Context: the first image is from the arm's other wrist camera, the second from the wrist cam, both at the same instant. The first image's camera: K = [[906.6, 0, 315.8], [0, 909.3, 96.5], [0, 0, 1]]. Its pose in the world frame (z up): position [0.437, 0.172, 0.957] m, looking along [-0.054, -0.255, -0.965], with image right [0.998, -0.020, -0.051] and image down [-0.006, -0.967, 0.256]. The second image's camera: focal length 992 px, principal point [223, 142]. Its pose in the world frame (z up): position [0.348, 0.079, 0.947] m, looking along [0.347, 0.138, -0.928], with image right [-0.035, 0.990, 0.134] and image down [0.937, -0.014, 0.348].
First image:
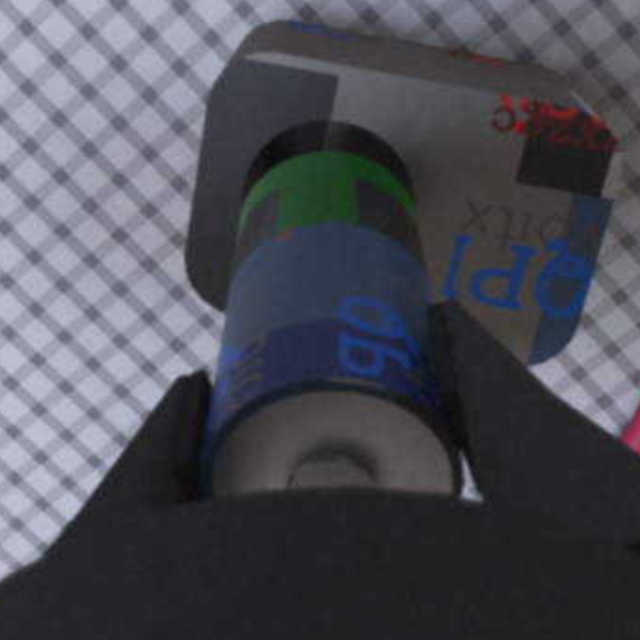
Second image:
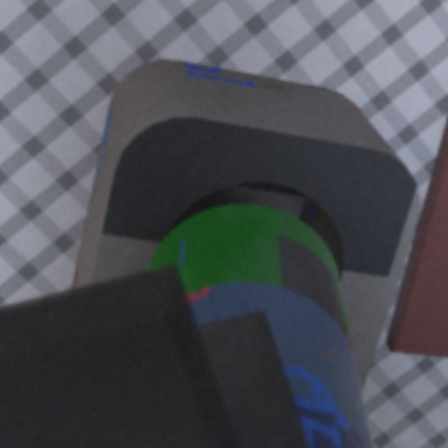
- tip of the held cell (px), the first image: [328, 230]
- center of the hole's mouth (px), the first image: [327, 203]
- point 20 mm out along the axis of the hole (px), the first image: [323, 247]
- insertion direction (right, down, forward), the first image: [0.05, -0.26, 0.97]
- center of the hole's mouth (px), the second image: [251, 269]
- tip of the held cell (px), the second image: [242, 290]
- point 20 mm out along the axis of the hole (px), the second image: [271, 328]
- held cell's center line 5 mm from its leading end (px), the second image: [242, 305]
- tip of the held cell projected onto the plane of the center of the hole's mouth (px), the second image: [236, 271]
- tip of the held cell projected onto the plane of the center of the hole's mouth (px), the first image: [329, 216]
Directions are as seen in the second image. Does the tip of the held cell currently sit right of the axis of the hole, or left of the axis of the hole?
left
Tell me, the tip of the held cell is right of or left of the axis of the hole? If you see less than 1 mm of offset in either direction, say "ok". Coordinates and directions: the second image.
left
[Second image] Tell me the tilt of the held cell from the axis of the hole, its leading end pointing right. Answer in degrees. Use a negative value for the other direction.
+8
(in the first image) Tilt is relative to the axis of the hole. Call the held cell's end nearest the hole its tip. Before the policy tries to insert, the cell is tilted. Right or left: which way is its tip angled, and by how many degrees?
Left, 3 degrees
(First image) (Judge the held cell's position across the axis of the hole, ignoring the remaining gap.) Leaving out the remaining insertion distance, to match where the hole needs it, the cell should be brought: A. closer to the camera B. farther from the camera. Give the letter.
A
